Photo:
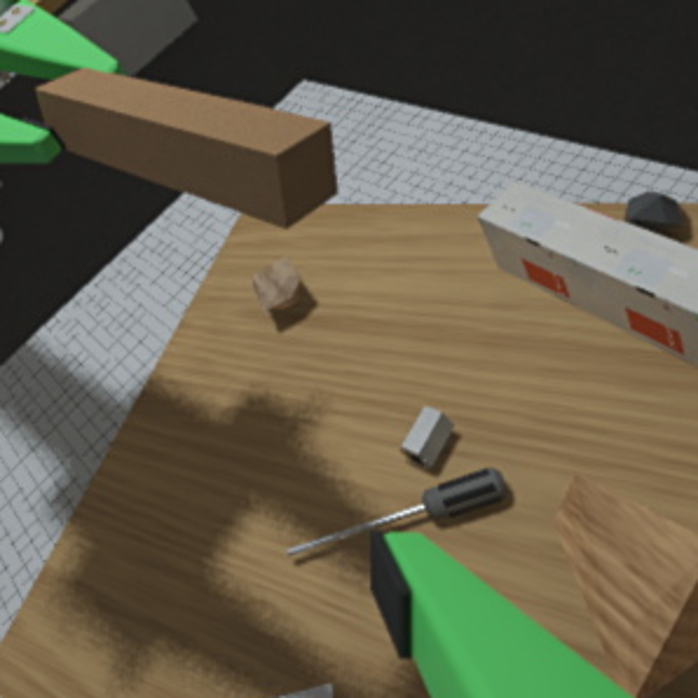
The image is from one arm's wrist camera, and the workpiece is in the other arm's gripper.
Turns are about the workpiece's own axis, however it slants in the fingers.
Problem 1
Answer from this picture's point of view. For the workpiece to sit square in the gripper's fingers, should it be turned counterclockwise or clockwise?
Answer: counterclockwise
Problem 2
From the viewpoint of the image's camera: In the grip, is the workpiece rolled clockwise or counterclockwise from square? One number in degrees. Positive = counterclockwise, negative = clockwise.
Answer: -19.6
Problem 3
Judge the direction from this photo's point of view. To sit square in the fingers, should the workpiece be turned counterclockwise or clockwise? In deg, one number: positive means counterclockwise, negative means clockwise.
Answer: 19.6
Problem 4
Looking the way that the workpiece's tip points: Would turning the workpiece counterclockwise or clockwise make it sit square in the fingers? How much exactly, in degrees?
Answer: 19.6 deg clockwise
